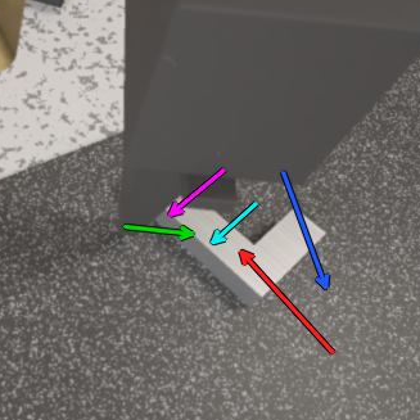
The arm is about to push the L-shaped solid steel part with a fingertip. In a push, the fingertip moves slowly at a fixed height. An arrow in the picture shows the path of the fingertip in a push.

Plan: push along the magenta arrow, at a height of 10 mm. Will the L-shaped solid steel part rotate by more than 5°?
Yes.
